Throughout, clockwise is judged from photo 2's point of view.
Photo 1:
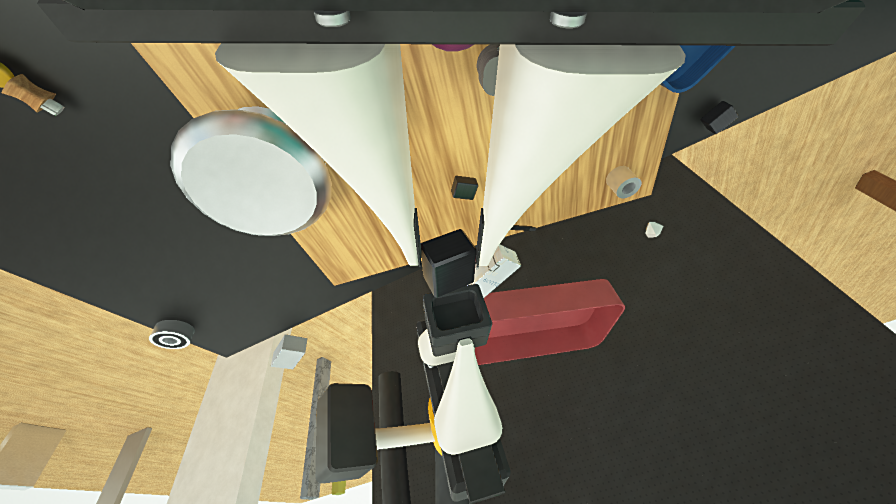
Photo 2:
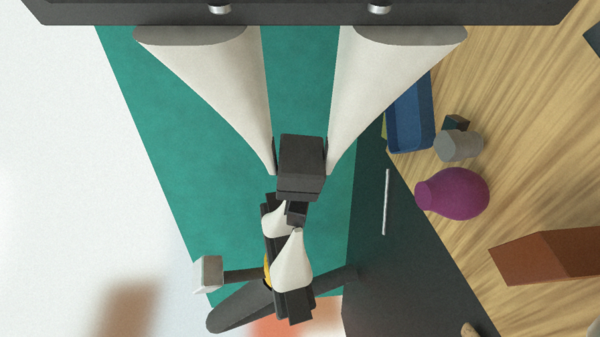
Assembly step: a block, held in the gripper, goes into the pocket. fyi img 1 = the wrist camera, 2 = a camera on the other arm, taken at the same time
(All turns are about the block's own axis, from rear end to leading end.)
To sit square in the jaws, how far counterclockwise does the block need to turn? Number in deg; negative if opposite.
26.2
